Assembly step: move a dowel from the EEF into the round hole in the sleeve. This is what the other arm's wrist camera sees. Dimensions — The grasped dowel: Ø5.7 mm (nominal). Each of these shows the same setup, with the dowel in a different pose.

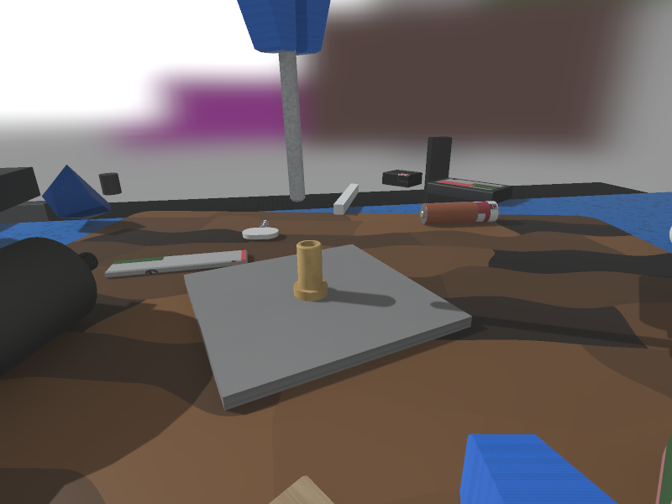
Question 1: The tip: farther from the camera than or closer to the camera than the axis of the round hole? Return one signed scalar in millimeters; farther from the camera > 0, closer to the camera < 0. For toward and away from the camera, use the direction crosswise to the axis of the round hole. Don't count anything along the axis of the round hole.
3
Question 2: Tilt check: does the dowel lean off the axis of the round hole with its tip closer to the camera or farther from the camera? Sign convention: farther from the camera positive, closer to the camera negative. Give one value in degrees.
2
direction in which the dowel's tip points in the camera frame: [0.03, 0.92, 0.39]
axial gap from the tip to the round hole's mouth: 16 mm

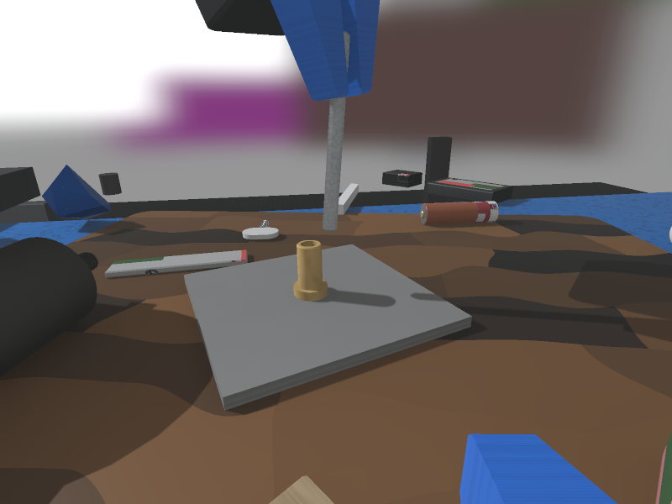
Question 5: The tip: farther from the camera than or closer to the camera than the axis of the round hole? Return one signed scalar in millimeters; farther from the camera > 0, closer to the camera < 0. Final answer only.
5
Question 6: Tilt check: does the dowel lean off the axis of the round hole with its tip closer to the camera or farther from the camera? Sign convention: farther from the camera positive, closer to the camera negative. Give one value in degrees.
-6
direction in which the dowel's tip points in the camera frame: [-0.07, 0.96, 0.25]
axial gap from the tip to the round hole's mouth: 3 mm

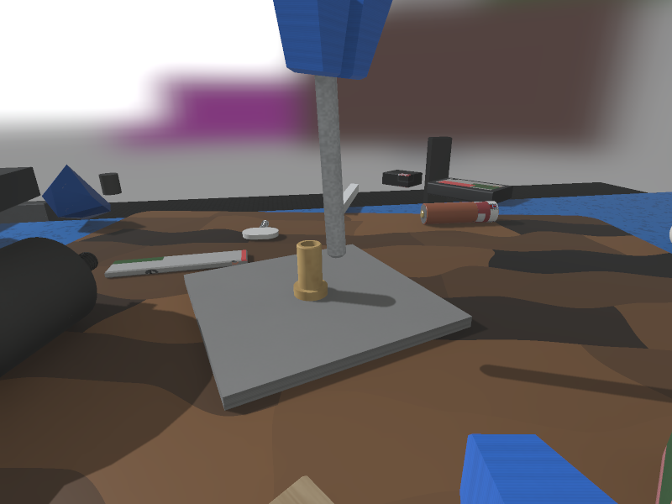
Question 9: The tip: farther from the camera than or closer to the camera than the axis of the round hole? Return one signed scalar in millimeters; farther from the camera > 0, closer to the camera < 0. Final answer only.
-32
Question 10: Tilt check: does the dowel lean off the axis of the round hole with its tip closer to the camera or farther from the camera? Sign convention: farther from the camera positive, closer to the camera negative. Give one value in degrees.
-2
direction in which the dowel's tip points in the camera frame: [0.06, 0.94, 0.32]
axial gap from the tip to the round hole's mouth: 7 mm

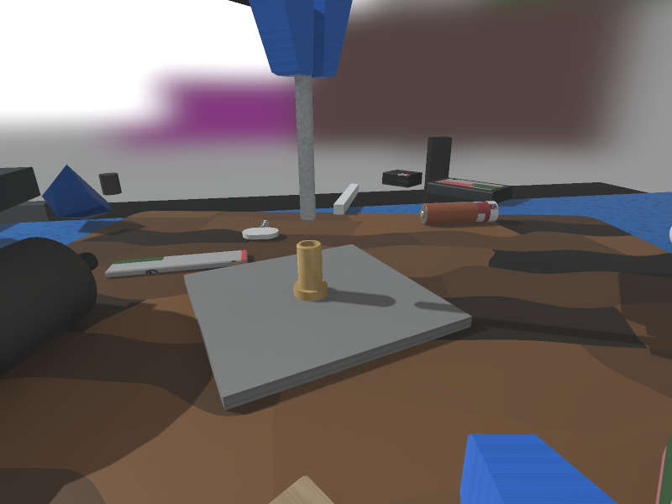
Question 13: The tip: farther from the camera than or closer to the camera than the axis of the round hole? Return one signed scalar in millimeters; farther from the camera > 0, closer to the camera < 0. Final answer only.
0
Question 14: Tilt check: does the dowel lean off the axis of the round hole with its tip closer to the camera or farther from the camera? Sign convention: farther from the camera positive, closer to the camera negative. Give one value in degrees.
0
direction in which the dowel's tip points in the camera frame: [0.01, 0.94, 0.35]
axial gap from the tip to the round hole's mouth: 9 mm

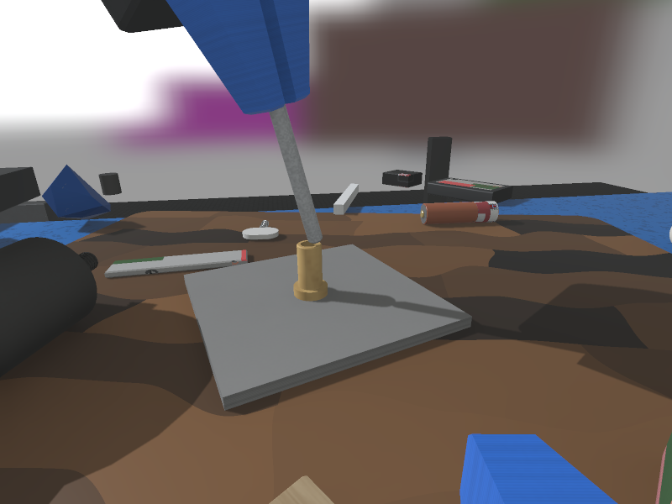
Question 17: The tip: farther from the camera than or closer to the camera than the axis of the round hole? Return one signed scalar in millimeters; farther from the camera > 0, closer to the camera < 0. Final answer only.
-2
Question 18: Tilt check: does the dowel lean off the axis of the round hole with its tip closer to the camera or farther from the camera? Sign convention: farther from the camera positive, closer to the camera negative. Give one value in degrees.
7
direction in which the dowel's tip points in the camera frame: [0.23, 0.86, 0.46]
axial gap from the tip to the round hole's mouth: 2 mm

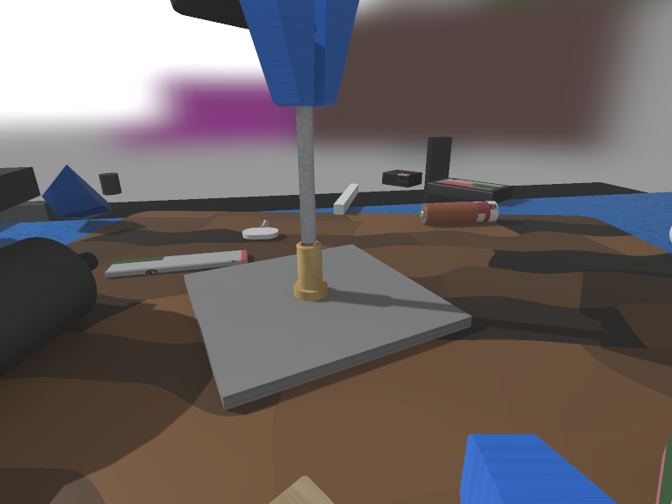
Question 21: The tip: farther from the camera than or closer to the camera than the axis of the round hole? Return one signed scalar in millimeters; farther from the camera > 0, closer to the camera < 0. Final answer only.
0
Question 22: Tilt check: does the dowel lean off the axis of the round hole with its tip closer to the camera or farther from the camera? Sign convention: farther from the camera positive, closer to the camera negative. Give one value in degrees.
0
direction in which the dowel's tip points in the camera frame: [0.01, 0.94, 0.35]
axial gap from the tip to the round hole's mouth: 0 mm
